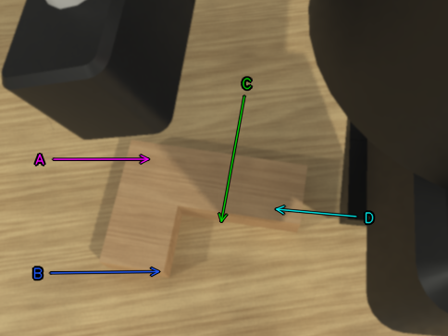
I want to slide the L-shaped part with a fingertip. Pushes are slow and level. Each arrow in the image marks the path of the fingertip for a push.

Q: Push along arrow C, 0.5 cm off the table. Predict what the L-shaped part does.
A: It slides, and turns clockwise by about 20° (seen from above).
